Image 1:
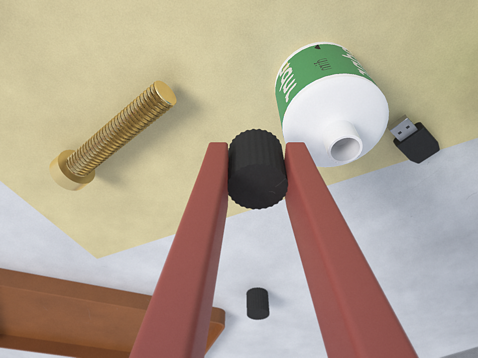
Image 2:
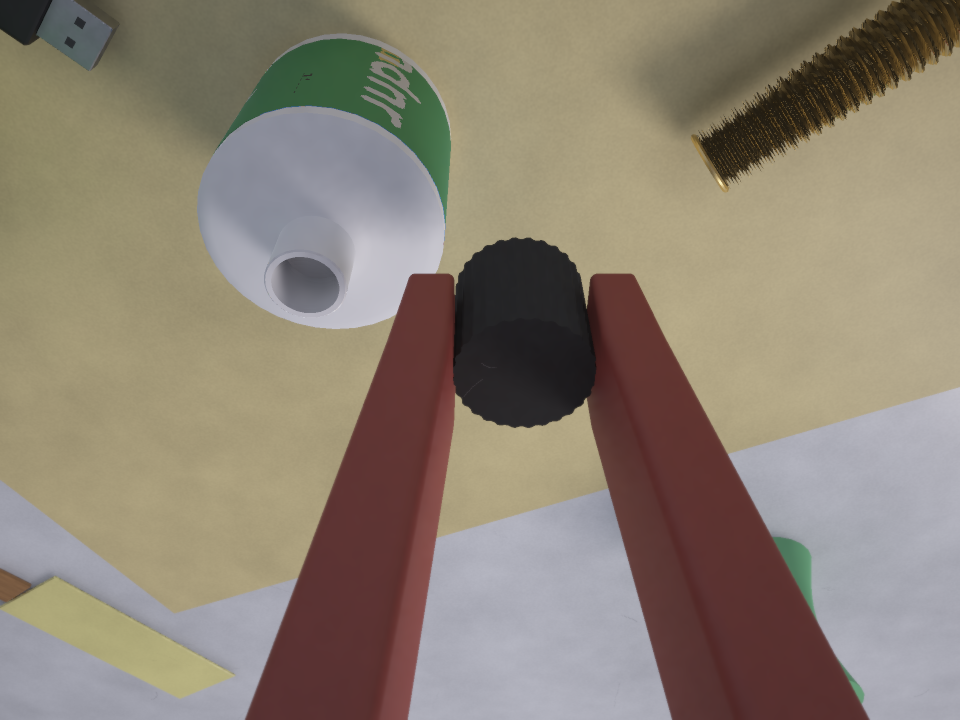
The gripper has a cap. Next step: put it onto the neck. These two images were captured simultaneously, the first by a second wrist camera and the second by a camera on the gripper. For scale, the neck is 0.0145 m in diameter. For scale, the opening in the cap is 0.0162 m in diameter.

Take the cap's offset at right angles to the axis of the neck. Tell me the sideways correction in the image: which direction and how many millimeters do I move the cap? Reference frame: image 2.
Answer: Left, 36.9 mm
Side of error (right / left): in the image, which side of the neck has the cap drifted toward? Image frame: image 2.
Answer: Right
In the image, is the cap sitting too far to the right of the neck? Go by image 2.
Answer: Yes
